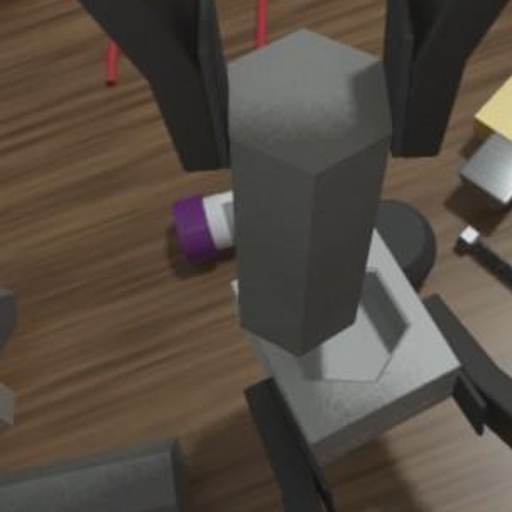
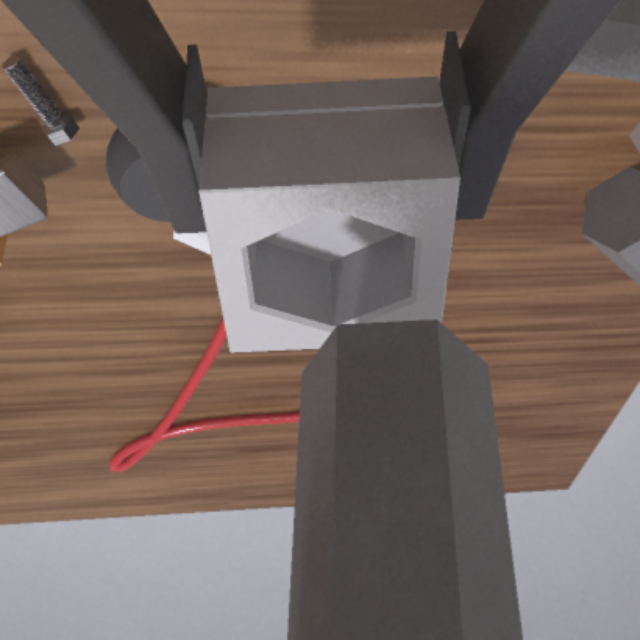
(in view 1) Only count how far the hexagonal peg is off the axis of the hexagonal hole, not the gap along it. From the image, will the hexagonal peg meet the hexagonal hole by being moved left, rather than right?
No
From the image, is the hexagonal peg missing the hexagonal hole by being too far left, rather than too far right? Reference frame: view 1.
Yes
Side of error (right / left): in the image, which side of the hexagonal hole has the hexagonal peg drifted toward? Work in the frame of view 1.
Left
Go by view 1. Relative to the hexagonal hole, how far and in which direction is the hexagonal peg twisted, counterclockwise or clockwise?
It's twisted 24° clockwise.
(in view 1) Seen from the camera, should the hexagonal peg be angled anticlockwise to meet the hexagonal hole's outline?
Yes
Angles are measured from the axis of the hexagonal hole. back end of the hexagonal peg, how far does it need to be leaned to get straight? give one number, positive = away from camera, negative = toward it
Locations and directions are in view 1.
-2°
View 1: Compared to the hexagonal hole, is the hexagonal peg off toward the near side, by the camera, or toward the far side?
Toward the far side, 1.2 mm.
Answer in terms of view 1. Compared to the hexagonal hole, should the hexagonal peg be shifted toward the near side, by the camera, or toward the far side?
Toward the near side, 1.2 mm.
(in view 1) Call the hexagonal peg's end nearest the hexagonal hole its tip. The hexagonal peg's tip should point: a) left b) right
b
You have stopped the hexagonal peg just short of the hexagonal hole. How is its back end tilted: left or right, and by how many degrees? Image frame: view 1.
Right, 4°
